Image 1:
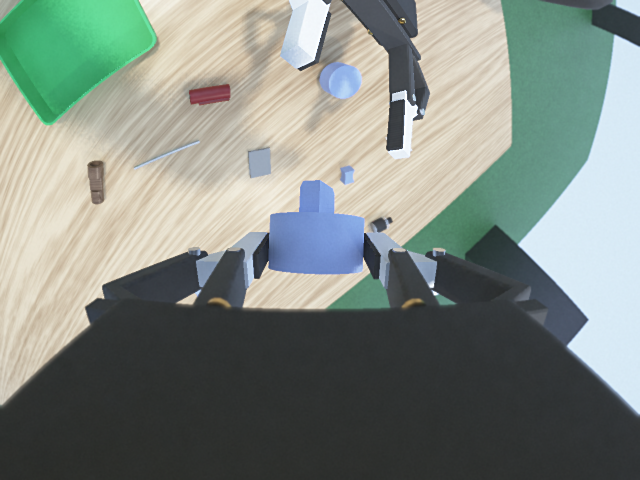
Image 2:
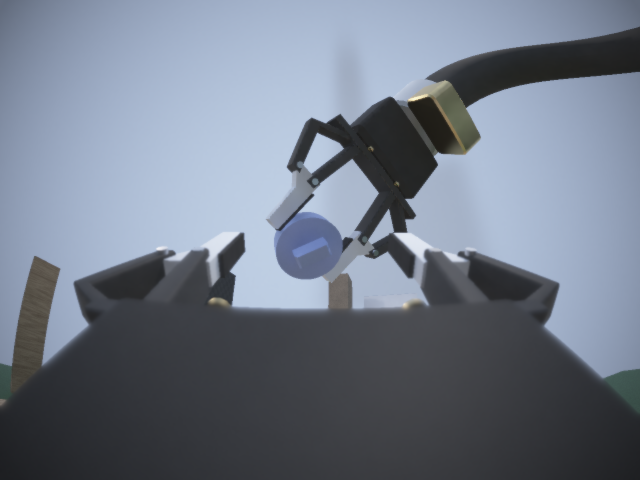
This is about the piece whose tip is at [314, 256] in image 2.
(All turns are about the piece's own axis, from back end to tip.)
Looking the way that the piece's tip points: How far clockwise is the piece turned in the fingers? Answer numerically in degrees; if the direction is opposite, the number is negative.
-20
